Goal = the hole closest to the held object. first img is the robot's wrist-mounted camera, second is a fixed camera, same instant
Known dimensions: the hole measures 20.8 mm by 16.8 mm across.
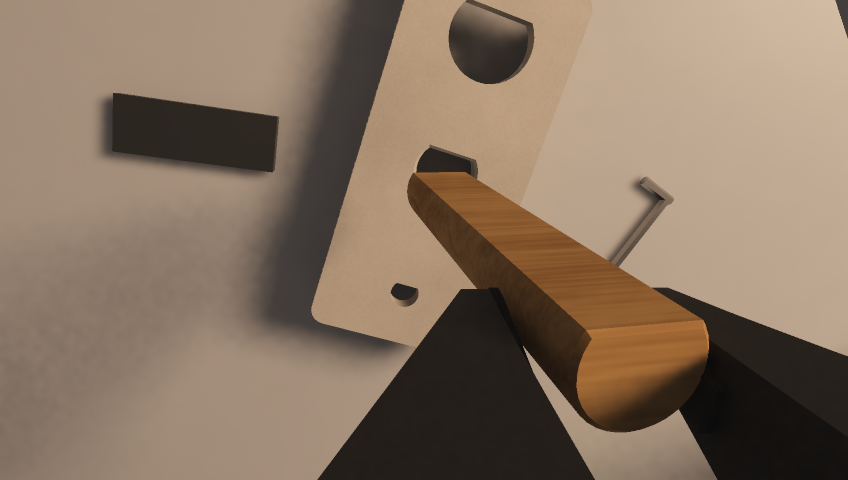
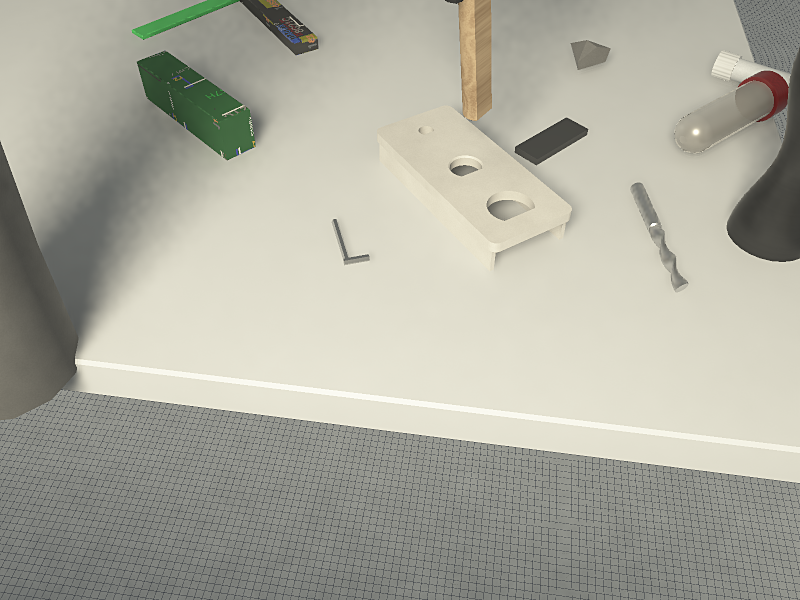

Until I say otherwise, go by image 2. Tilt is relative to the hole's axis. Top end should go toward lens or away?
away
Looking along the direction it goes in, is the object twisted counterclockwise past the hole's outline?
Yes.
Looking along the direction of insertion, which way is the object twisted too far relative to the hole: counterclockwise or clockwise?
counterclockwise
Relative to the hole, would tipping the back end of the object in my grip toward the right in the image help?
Yes
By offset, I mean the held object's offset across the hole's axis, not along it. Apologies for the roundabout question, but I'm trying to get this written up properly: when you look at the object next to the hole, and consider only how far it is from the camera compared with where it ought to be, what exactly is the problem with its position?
It's too far from the camera
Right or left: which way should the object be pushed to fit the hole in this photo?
It should be pushed to the left.
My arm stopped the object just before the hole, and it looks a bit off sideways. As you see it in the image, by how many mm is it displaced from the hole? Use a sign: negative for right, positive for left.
-4 mm
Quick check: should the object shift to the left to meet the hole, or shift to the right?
It should shift to the left.
